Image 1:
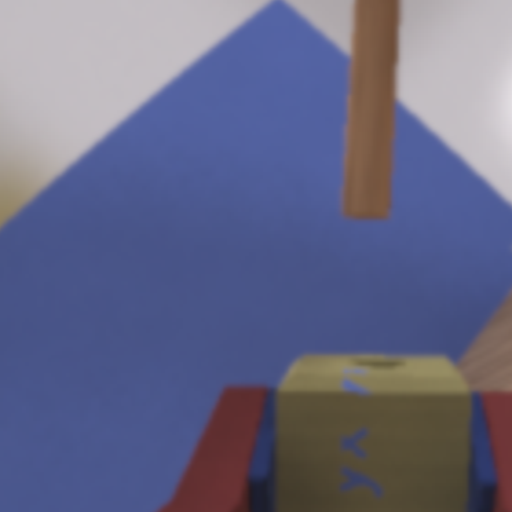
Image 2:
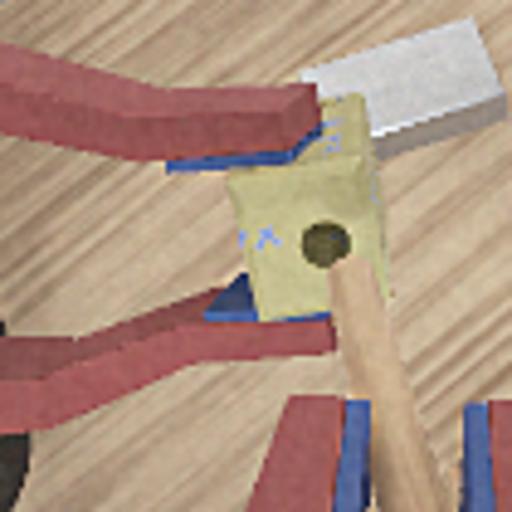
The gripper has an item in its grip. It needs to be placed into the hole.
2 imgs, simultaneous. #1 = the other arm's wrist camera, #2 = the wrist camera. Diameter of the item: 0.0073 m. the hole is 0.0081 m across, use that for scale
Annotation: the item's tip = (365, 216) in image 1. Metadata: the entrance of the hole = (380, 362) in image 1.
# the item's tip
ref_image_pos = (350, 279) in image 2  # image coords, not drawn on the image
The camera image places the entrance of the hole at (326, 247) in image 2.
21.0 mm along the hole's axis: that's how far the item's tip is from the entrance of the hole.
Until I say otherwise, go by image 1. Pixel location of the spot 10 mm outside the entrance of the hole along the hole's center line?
(381, 293)

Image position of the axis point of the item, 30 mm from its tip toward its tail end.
(376, 25)

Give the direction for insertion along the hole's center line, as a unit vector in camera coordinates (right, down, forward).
[-0.01, 1.00, 0.08]

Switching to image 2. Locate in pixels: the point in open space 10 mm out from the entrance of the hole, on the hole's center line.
(324, 271)

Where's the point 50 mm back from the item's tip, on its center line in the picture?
(404, 474)

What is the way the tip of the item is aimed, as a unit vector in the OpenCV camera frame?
[-0.10, -0.40, 0.91]

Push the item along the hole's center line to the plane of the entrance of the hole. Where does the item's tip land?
(352, 227)

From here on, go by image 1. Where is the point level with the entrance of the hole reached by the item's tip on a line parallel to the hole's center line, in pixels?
(363, 357)

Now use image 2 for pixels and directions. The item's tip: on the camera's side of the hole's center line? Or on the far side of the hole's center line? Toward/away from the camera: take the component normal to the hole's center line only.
camera's side

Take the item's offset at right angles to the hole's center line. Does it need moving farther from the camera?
Yes.

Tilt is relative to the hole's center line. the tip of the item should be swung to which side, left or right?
right

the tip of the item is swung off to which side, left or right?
left
